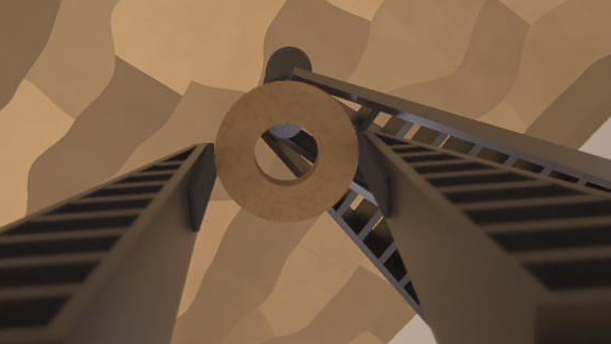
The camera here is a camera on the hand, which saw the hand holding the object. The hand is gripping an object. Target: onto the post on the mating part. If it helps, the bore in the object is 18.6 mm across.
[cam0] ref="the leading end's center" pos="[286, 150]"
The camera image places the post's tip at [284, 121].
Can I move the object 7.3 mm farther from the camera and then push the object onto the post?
No. That move goes the wrong way. Swing the object's rear end 2.1 degrees left and 7.4 degrees farther from the camera, pivoting on its leading end. Move the object 7.3 mm closer to the camera. Then slide it straight on.

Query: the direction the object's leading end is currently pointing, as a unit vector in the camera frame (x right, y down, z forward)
[-0.01, -0.27, 0.96]

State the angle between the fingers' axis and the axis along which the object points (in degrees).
0.0 degrees

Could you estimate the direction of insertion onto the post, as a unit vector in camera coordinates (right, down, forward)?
[0.04, -0.39, 0.92]

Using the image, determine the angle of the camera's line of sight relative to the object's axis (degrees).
15.0 degrees

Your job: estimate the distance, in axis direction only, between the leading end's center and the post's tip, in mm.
5.0 mm

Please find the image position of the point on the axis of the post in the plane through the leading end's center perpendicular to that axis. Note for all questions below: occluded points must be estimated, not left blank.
[283, 126]

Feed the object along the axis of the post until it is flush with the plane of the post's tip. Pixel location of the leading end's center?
[286, 144]
